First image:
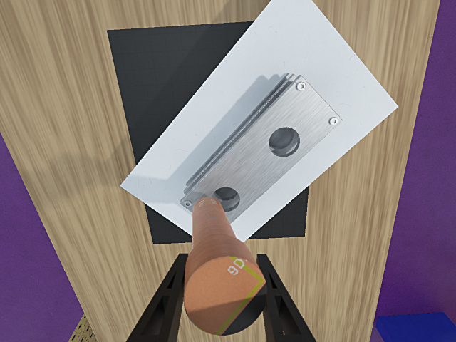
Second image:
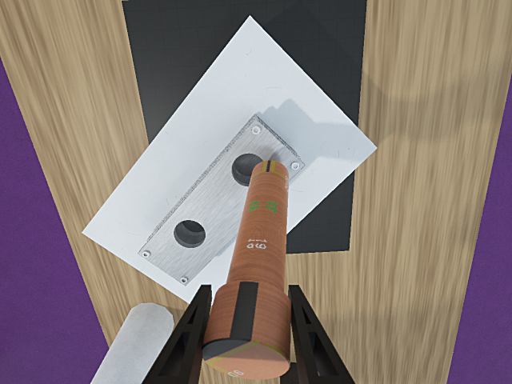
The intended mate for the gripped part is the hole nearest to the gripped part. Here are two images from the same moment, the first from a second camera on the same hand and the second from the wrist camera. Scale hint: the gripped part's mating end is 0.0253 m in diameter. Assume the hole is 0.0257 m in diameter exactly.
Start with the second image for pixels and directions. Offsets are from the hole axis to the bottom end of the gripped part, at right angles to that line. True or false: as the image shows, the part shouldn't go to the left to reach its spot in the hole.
False
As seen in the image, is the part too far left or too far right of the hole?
Too far right
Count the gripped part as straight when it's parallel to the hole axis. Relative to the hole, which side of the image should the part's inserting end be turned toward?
Left
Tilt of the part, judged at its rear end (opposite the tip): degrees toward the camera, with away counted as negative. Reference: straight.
-16.2°
